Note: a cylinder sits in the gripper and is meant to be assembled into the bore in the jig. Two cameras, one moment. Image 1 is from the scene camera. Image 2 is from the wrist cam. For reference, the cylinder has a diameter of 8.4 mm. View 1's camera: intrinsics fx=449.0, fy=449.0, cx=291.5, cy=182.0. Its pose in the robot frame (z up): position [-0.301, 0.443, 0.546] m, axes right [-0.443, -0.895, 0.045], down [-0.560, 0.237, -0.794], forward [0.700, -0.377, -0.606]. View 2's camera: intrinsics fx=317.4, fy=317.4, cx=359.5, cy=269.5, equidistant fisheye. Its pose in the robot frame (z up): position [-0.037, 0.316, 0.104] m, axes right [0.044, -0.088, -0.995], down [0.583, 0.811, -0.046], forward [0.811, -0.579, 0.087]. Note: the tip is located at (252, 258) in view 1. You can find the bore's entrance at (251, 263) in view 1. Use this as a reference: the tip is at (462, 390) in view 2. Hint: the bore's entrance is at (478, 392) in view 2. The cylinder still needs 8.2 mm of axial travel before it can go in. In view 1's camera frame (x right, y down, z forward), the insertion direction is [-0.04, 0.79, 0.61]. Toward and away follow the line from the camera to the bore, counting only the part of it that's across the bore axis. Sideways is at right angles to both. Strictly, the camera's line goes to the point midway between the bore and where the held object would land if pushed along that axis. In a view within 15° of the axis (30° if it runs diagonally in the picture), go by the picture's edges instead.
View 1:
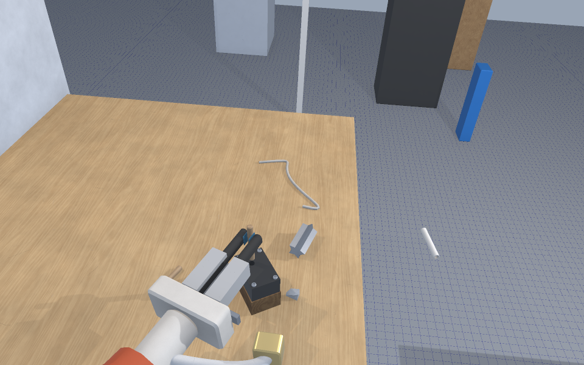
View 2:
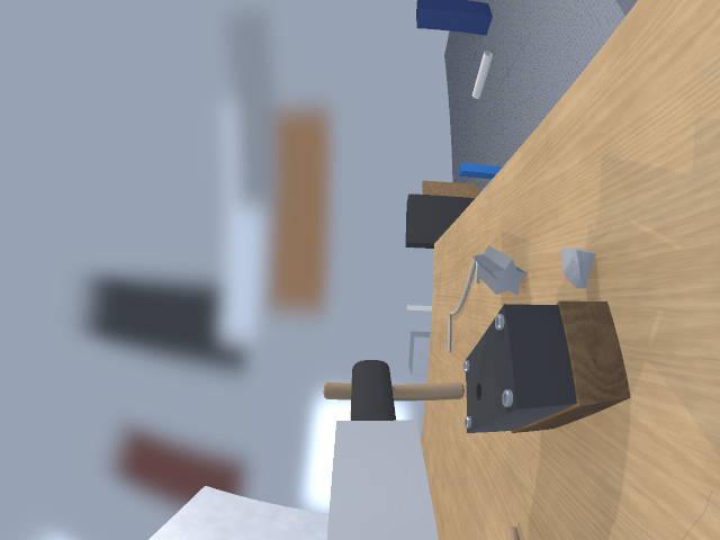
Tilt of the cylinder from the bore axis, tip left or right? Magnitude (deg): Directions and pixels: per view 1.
Right, 2°

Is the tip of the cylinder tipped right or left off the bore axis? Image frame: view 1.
Right

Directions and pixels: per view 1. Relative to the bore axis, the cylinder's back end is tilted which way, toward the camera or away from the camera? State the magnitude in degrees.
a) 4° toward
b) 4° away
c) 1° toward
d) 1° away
a
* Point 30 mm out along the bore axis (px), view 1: (251, 248)
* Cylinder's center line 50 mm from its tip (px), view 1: (250, 235)
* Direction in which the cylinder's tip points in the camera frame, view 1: [-0.01, 0.75, 0.66]
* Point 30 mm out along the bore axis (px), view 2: (419, 391)
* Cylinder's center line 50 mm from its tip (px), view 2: (361, 391)
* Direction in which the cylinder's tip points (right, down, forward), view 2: [1.00, 0.02, -0.02]
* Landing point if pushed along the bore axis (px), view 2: (478, 390)
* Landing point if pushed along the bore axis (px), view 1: (252, 262)
